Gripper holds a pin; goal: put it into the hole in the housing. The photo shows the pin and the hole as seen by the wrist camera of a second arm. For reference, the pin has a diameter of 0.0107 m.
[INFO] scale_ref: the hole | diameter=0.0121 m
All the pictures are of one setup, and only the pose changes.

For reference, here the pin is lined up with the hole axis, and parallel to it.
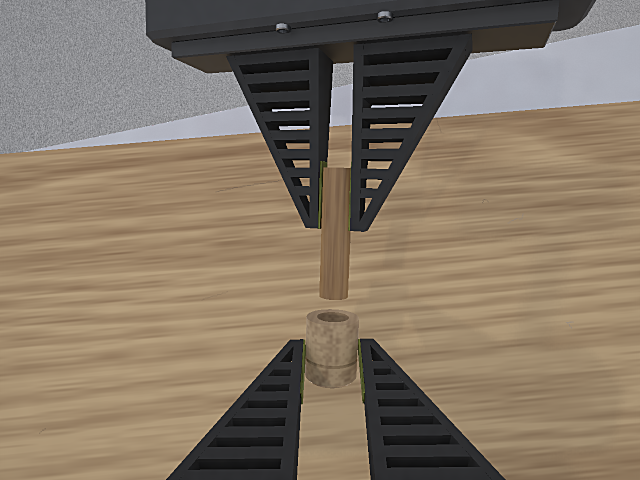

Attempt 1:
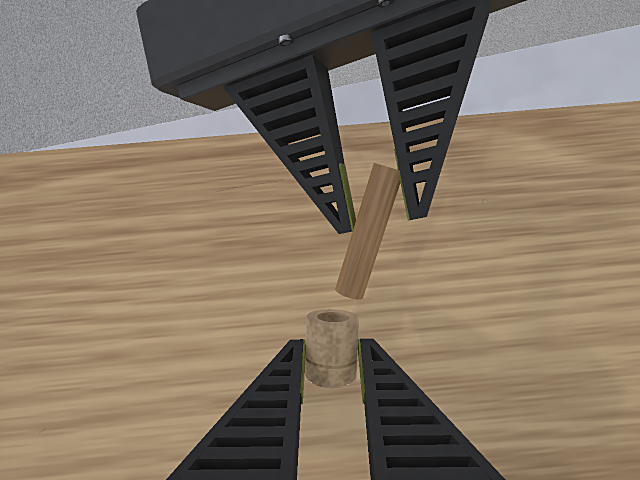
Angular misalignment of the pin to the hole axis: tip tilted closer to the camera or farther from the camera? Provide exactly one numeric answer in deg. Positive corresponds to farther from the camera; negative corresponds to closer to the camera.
4

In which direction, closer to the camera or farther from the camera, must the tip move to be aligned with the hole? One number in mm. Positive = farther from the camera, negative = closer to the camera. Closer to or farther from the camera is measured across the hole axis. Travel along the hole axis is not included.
2.7

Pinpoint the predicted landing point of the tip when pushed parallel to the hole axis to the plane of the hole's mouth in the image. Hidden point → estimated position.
(348, 319)

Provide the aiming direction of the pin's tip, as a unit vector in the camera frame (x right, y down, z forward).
[-0.28, 0.94, 0.22]

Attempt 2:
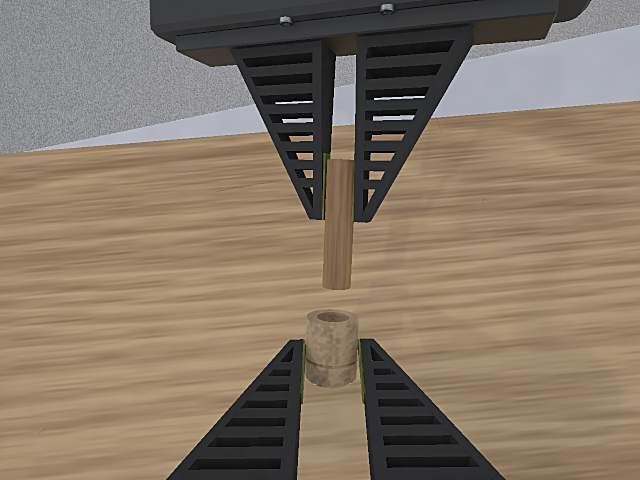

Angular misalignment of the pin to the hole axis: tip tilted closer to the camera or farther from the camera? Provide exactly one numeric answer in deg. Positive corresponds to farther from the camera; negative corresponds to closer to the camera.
0

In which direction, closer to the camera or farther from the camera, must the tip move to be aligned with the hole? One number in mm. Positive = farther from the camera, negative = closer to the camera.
-2.9

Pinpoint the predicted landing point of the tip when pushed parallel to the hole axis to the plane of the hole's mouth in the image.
(335, 314)

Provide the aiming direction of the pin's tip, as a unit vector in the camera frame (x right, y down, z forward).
[-0.04, 0.99, 0.14]

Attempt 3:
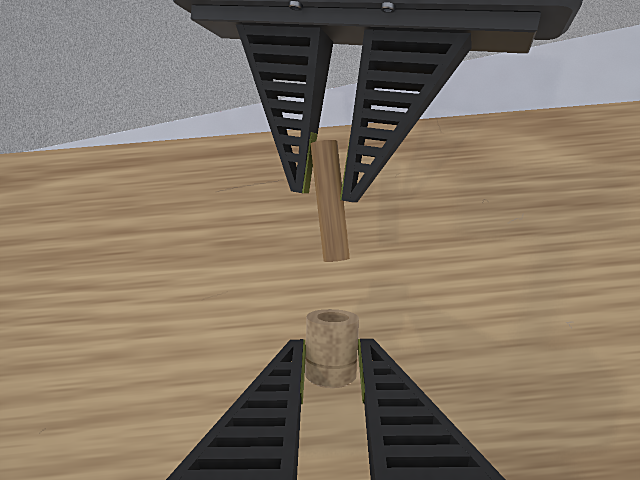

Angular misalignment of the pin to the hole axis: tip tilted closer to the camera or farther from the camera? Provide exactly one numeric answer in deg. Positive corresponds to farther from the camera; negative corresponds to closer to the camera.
-3

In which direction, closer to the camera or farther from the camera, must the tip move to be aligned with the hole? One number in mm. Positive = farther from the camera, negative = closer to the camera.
-14.7

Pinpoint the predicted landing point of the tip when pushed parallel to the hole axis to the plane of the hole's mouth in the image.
(334, 305)

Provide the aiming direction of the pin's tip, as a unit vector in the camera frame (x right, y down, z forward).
[0.11, 0.99, 0.08]

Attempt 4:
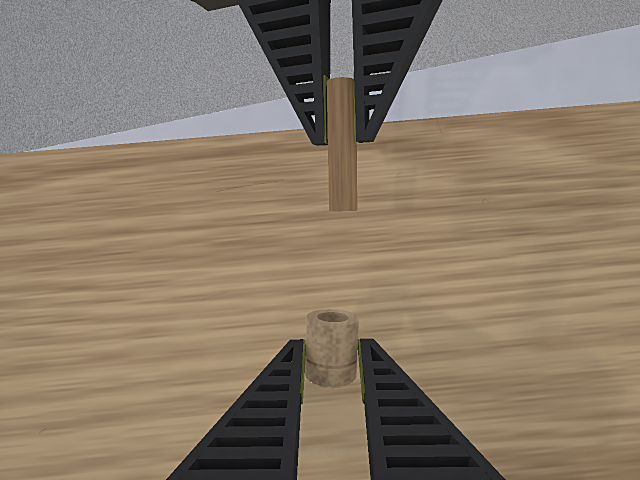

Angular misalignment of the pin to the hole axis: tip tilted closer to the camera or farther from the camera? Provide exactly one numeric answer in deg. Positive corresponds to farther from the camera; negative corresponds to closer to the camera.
-1

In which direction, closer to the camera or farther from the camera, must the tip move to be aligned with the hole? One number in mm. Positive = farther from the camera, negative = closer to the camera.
-6.5

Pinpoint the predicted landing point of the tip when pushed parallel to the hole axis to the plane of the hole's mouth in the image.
(339, 312)

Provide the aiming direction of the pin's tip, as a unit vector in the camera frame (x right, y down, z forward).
[0.02, 0.99, 0.11]

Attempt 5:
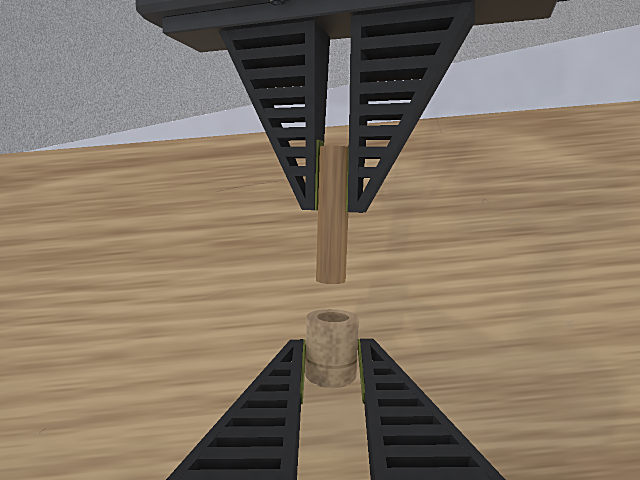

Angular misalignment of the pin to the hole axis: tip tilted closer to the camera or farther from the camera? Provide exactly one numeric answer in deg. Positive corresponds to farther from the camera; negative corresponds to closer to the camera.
0

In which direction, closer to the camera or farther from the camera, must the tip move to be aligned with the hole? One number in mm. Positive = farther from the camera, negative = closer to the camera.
4.3

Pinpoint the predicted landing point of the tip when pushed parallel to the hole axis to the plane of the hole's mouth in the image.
(329, 320)

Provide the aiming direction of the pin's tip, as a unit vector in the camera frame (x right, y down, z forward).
[-0.03, 0.99, 0.14]

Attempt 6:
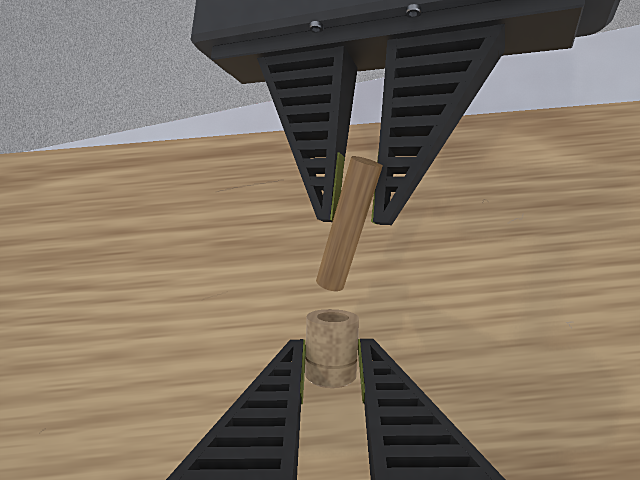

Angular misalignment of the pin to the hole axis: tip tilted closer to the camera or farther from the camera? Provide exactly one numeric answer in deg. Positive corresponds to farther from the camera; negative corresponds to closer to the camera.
15

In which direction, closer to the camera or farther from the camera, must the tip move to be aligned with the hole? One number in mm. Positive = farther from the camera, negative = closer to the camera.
-0.3

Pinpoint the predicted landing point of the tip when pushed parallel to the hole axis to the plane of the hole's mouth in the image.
(328, 316)

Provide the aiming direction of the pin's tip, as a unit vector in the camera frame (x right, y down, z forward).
[-0.26, 0.89, 0.38]

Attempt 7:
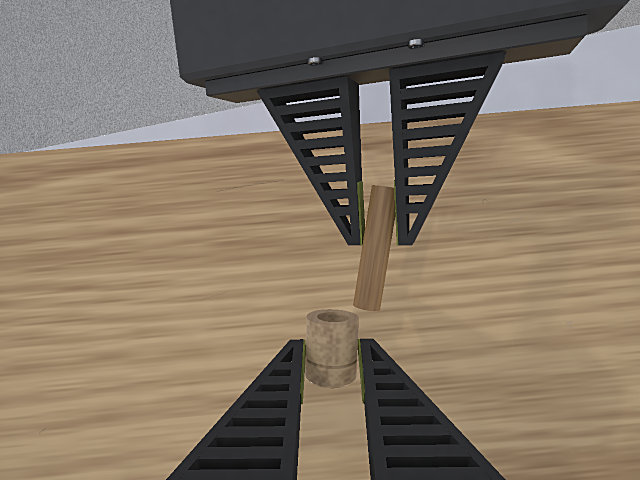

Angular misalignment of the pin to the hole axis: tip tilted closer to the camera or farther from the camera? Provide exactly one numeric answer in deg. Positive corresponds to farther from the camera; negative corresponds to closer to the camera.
-3

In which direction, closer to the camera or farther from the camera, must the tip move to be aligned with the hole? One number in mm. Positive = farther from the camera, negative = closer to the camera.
-7.4

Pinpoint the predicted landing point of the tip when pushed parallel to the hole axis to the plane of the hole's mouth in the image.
(366, 312)

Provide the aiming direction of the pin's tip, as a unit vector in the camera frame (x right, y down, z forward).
[-0.15, 0.99, 0.09]
